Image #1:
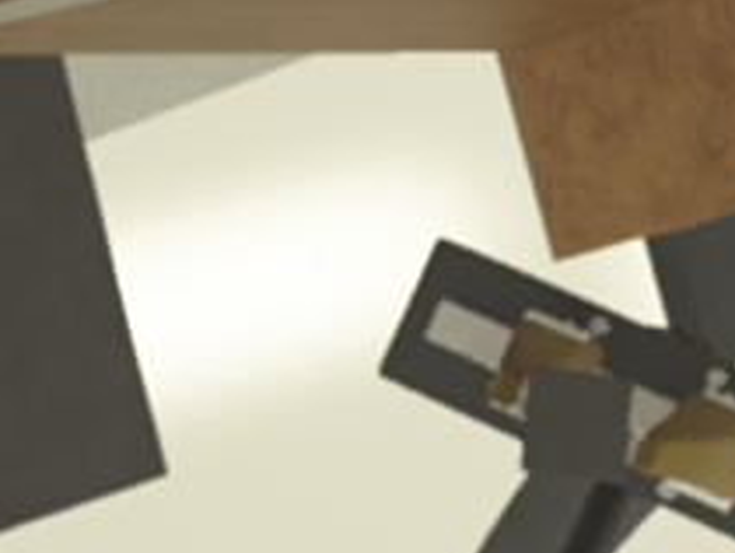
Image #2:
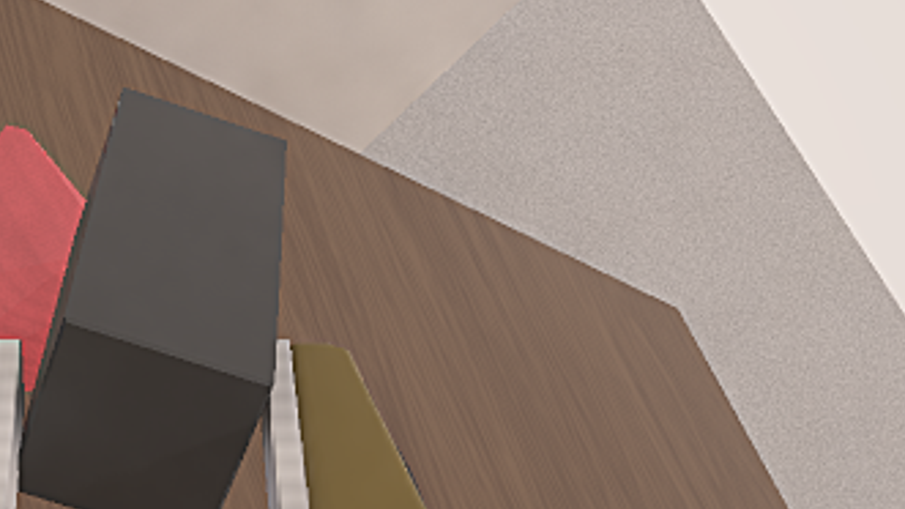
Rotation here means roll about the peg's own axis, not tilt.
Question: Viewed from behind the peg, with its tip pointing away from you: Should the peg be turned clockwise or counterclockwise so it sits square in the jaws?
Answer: Counterclockwise

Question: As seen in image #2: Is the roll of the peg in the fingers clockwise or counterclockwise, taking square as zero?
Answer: Clockwise
